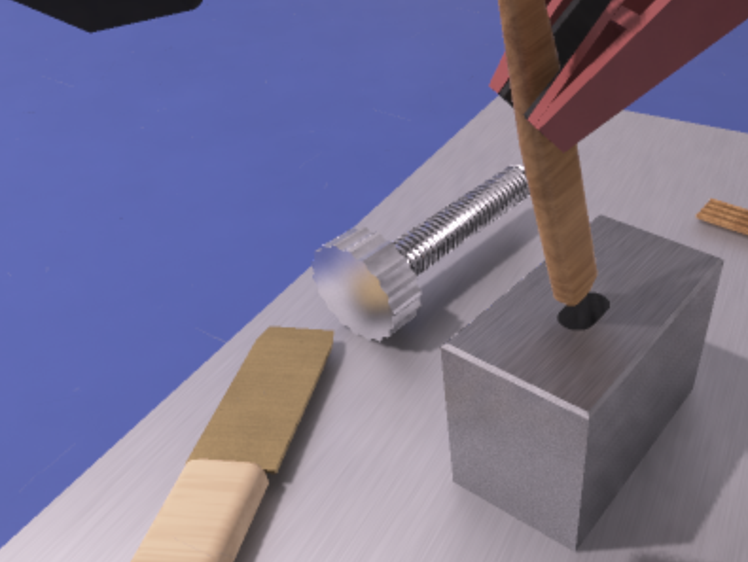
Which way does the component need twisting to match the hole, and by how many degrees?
Counterclockwise, 5.6°
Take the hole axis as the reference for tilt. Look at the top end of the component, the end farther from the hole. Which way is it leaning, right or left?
Left
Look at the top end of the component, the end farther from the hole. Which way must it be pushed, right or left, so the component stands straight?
Right
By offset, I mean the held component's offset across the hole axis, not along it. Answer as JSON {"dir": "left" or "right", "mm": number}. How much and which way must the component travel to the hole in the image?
{"dir": "right", "mm": 2.0}
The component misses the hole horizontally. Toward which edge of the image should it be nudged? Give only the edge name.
right
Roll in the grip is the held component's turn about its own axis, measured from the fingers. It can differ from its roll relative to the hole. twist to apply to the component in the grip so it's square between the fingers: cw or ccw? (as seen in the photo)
cw
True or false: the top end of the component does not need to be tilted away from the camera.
False
